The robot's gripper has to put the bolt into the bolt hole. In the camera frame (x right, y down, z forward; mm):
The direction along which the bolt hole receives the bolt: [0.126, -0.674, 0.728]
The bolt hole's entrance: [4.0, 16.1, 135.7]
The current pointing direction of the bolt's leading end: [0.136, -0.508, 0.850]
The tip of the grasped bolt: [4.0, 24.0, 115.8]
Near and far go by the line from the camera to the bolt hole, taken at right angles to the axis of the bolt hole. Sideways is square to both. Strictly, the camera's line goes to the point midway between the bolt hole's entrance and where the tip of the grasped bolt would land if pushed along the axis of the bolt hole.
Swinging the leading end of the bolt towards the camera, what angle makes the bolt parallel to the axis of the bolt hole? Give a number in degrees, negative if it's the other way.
+12

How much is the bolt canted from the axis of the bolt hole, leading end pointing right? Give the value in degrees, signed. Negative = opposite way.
+1

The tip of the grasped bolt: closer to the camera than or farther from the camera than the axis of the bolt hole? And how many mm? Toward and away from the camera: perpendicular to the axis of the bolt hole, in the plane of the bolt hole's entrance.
7.9 mm closer

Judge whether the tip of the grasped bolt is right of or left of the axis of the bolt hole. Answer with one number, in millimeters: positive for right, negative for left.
+2.1
